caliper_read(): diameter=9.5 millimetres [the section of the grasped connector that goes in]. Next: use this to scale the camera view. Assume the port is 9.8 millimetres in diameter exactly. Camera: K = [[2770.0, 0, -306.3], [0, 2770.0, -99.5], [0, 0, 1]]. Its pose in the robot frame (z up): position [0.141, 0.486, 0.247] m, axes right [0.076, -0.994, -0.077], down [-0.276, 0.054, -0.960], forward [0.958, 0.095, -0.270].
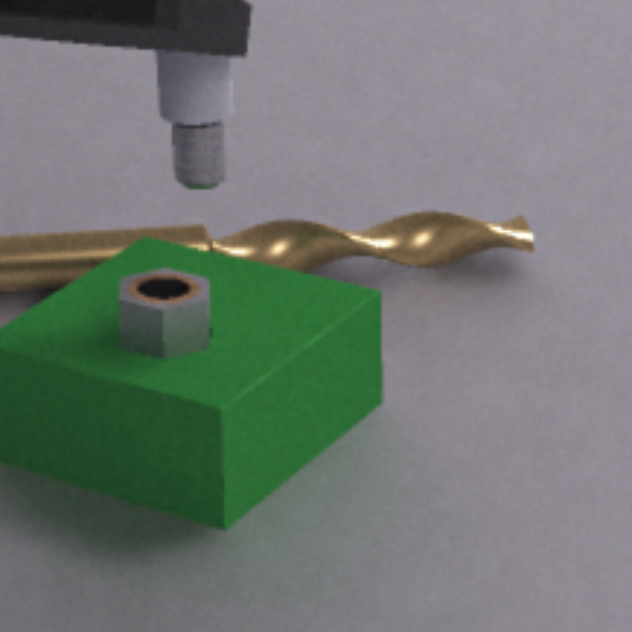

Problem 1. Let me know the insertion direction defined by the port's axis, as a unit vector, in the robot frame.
[0.00, 0.00, -1.00]
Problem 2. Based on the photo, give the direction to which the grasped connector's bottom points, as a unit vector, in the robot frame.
[-0.03, -0.02, -1.00]
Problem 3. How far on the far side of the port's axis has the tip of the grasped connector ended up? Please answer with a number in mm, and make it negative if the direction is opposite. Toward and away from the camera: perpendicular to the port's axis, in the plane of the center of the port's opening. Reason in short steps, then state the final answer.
Bottom at (200, 183), port at (164, 288)
Gap along the axis ≈ 15.8 mm
Pushed straight in, it lands at (203, 261)
Its miss has a component of 26.5 px away from the camera
Scale that way ≈ 2.19 px/mm
Offset = 26.5 / 2.19 = 12.1 mm
So: 12.1
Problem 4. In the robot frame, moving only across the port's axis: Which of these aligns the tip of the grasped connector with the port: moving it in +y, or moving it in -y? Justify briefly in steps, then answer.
Move right ≈ -7.3 mm, along [-0.08, -1.00, 0.00]
Move away from the camera ≈ -12.1 mm, along [1.00, -0.08, 0.00]
y: -7.3 × -1.0 + -12.1 × -0.08 = 8.3 mm
So: +y
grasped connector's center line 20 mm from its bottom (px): (194, 81)
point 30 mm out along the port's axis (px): (158, 136)
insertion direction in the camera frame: [0.08, 0.96, 0.27]
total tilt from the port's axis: 2 degrees
